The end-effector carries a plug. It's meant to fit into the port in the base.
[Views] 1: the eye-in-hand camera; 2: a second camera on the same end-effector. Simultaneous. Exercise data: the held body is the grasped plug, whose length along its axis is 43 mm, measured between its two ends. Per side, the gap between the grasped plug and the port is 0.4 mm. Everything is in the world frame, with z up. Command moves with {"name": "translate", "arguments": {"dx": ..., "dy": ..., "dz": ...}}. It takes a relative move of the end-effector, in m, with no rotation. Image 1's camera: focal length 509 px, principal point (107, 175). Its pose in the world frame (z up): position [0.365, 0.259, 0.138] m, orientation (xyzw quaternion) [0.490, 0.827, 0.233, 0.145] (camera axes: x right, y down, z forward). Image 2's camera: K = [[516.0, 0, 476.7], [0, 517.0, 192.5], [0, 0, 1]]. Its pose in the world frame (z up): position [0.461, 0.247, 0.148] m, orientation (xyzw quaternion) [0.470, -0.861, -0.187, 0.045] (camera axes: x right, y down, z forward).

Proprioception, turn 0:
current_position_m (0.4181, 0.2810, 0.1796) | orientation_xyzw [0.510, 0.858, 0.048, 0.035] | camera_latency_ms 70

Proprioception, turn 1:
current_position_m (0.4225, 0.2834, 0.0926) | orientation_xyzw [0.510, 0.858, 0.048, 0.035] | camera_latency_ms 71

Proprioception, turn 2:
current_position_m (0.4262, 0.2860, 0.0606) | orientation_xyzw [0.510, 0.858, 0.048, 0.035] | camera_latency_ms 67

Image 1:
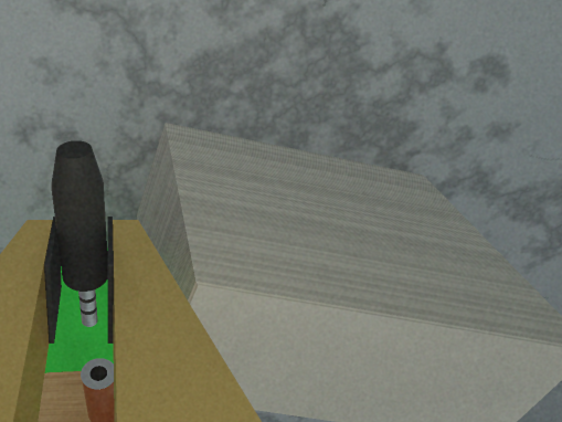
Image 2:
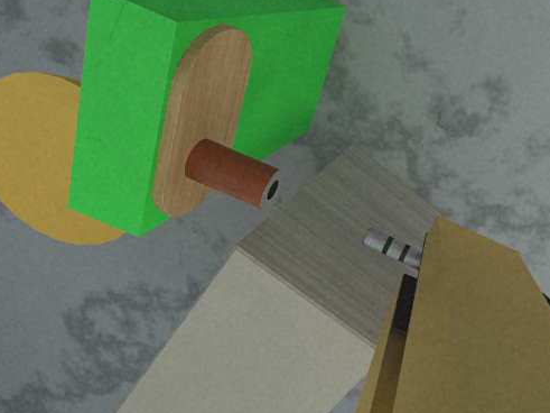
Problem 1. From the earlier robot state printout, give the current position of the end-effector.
(0.4262, 0.2860, 0.0606)
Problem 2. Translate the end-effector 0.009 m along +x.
{"name": "translate", "arguments": {"dx": 0.0090, "dy": 0.0000, "dz": 0.0000}}
